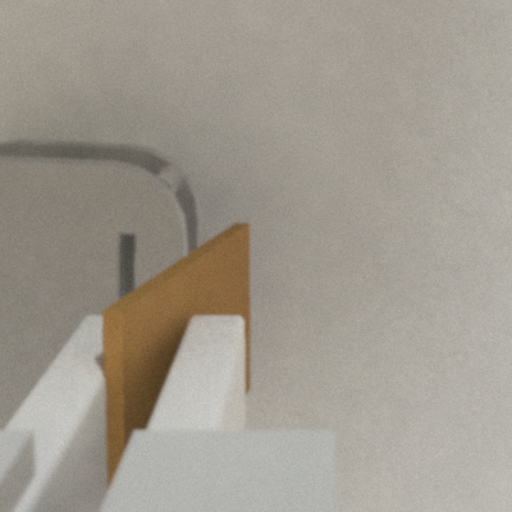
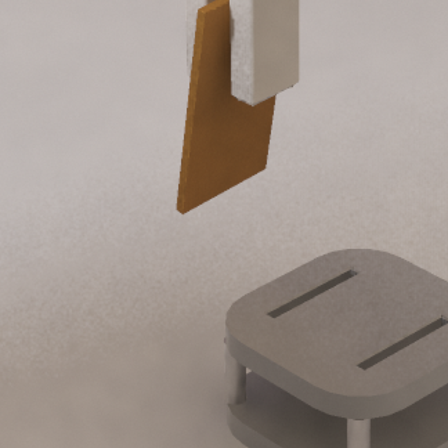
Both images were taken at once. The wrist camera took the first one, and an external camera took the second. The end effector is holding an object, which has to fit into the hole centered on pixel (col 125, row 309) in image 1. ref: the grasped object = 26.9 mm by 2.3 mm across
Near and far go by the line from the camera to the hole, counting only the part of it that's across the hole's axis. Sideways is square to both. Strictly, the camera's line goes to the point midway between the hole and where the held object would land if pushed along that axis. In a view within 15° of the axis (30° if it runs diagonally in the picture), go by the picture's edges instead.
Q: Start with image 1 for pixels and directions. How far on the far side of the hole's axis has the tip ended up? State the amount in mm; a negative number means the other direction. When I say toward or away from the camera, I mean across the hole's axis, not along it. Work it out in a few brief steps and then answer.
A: Image 1: tip at (243, 306), hole at (125, 309)
Image 2: tip at (221, 189), hole at (313, 292)
Let g be the gap along the axis, d the offset away from image 1's camera, and s the offset to the right in image 1
s ≈ 17.8 mm
In image 1 it looks -9.8 mm out along the axis: 0.32 g + 0.94 d - 0.13 s = -9.8
In image 2 it looks 23.4 mm out along the axis: 0.84 g + 0.21 d + 0.5 s = 23.4
Solving: g = 21.0 mm, d = -15.1 mm
Answer: -15.1
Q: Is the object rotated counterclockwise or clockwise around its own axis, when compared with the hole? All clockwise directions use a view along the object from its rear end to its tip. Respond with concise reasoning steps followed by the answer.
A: Across its tip, its midline runs from (236, 306) to (250, 306)
Matched to the hole, that would run from (236, 305) to (250, 307)
So it's rolled about 2° counterclockwise
Answer: counterclockwise
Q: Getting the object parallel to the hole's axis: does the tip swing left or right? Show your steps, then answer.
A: Tip at (243, 306)
50 mm back along its center line: (131, 414)
If it were straight, that would be at (213, 428)
The difference has a component of 80.6 px left
At about 8.74 px/mm, that's 80.6 / 8.74 = 9.2 mm
Its rear end leans asin(9.2 / 50) = 11° that way, so its tip points right
Answer: left
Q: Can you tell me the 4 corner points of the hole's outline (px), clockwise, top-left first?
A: (119, 235), (134, 235), (132, 383), (117, 382)
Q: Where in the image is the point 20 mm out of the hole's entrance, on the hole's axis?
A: (104, 345)
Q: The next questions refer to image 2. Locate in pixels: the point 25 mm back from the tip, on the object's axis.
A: (232, 102)
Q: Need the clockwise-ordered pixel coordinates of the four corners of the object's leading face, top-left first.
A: (175, 210), (258, 164), (265, 169), (182, 215)
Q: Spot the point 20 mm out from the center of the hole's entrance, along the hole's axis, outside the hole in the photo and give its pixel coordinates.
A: (313, 217)
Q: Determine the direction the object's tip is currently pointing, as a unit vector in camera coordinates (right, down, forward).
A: [-0.07, 0.75, 0.65]
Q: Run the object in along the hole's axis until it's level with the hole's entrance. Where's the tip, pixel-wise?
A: (223, 267)
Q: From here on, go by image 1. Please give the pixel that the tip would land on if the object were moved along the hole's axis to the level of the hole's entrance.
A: (251, 273)
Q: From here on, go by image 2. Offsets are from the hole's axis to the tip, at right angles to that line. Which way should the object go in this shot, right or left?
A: It should go right.
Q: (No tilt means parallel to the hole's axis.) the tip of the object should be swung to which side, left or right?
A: right
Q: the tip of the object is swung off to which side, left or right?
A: left
